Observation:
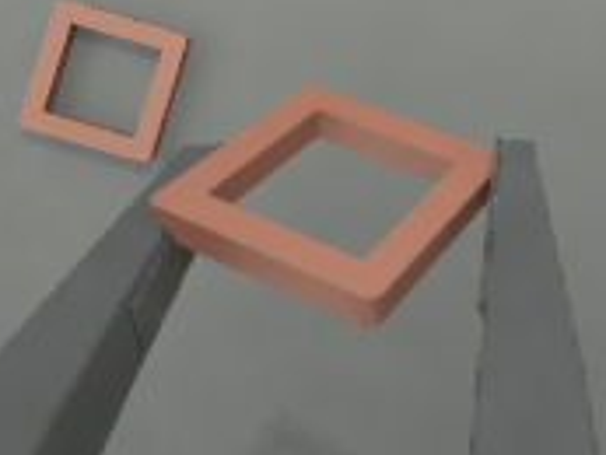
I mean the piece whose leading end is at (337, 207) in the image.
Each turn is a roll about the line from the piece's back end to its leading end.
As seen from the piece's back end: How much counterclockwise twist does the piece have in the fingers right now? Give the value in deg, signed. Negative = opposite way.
-24.2
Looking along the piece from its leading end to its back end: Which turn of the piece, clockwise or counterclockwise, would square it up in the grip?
Clockwise
